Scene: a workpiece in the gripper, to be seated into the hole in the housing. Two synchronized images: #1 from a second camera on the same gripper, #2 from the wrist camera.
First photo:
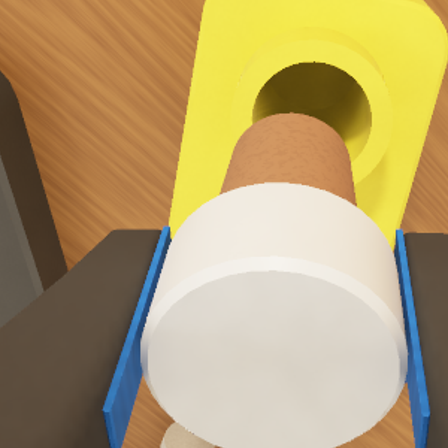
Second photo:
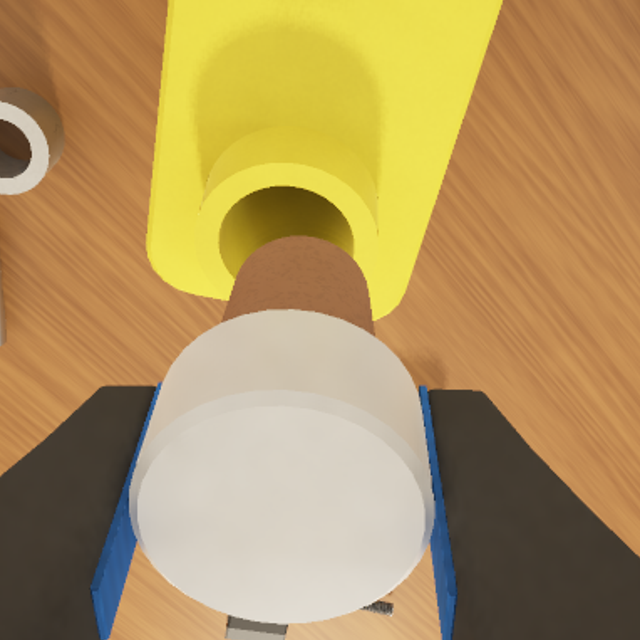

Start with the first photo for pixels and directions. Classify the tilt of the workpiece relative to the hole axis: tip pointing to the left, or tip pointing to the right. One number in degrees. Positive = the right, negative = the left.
1
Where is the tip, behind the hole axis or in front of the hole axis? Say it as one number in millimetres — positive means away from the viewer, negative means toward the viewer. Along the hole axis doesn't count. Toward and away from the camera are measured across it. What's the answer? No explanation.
2.6
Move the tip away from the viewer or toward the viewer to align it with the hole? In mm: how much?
toward, 2.6 mm
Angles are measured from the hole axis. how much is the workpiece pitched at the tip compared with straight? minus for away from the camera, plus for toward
+9°
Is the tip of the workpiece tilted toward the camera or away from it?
toward
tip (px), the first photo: (291, 167)
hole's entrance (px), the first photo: (311, 121)
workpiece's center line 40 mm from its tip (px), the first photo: (276, 336)
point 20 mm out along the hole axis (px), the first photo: (311, 159)
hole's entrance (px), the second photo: (286, 246)
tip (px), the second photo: (301, 299)
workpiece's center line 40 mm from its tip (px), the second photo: (284, 485)
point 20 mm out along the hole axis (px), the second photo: (276, 325)
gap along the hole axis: 17.2 mm
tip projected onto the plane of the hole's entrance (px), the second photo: (307, 233)
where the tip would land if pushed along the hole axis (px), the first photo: (293, 134)
